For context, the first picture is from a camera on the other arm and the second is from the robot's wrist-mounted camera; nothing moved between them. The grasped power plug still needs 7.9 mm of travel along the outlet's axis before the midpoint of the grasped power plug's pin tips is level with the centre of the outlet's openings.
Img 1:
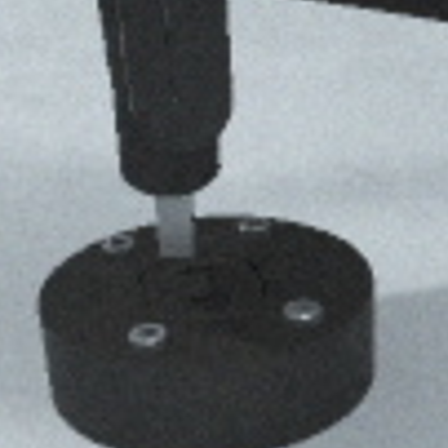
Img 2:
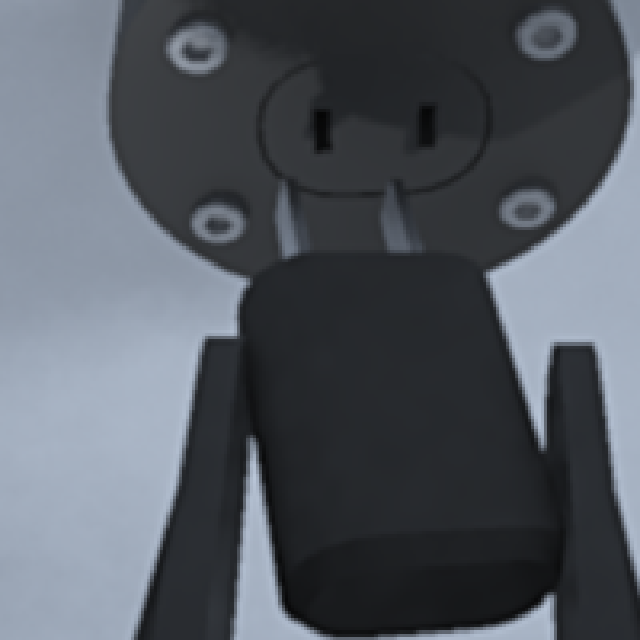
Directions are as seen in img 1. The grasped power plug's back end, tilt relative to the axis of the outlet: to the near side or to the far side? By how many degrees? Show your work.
Leading end at x=177, y=238
10 mm back along its center line: x=174, y=192
If it were straight, that would be at x=173, y=189
The difference has a component of 2.4 px to the near side
At about 2.04 px/mm, that's 2.4 / 2.04 = 1.2 mm
Its back end leans asin(1.2 / 10) = 7° that way, so its leading end points to the far side
Answer: near side, 7 degrees

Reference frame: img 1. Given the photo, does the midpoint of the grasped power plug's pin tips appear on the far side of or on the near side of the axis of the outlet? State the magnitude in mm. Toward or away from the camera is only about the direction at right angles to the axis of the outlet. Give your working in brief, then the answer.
Img 1: leading end at x=177, y=238, outlet at x=202, y=284
Img 2: leading end at x=338, y=195, outlet at x=374, y=128
Let g be the gap along the axis, d the offset away from img 1's camera, and s the offset to the right in img 1
s ≈ -3.9 mm
In img 1 it looks 9.0 mm out along the axis: 0.9 g + 0.44 d = 9.0
In img 2 it looks -5.0 mm across the axis (right is positive): -0.98 d + 0.2 s = -5.0
Solving: g = 7.9 mm, d = 4.3 mm
Answer: far side, 4.3 mm

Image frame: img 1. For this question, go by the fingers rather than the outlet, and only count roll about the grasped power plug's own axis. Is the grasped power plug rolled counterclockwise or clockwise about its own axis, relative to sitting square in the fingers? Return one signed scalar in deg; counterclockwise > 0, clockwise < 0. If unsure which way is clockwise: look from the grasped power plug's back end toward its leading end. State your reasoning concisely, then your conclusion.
Across its leading end, its midline runs from x=161, y=239 to x=194, y=238
Square in the fingers, that would run from x=161, y=241 to x=194, y=236
So it's rolled about 11° clockwise
Answer: -11

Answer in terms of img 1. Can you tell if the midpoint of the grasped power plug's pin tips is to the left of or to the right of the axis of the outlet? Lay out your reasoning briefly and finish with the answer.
Leading end at x=177, y=238, outlet at x=202, y=284
Gap along the axis ≈ 7.9 mm
Pushed straight in, it lands at x=181, y=276
Its miss has a component of 20.3 px left
Scale that way ≈ 5.25 px/mm
Offset = 20.3 / 5.25 = 3.9 mm
Answer: left

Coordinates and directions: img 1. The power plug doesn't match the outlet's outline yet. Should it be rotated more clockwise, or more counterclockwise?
It should be rotated more counterclockwise.

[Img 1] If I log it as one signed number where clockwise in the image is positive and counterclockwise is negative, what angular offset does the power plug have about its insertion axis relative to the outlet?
11°
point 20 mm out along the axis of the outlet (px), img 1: x=193, y=186
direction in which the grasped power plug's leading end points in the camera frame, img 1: [0.02, 0.83, 0.56]
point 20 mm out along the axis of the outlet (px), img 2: x=385, y=248
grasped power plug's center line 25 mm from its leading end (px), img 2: x=376, y=358
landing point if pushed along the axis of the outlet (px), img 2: x=336, y=150
